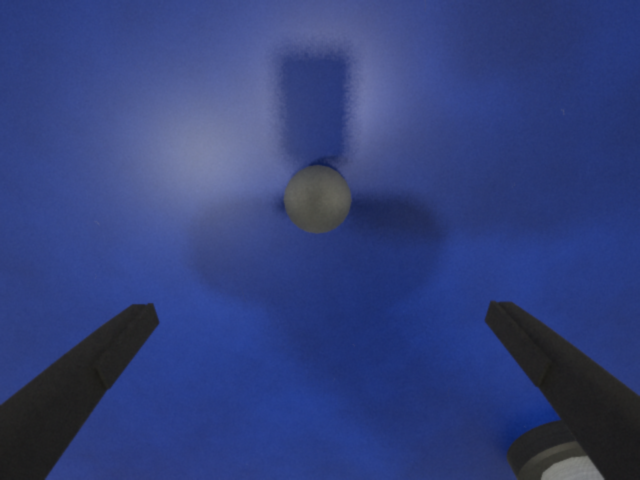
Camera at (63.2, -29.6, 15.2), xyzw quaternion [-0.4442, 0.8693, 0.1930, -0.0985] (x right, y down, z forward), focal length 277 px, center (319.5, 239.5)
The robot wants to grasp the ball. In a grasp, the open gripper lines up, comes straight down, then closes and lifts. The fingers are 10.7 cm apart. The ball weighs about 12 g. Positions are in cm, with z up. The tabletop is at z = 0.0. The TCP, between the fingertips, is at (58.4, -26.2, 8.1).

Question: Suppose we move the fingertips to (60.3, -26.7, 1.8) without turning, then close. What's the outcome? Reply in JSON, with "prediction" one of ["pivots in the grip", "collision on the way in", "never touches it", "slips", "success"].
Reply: {"prediction": "success"}

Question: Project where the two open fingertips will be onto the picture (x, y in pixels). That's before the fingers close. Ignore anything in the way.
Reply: (200, 201) and (413, 200)

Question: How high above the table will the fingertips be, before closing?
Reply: 1.8 cm

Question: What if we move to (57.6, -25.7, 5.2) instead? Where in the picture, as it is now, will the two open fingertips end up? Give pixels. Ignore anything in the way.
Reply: (200, 285) and (447, 283)

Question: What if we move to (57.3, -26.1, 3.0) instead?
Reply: (225, 260) and (437, 259)
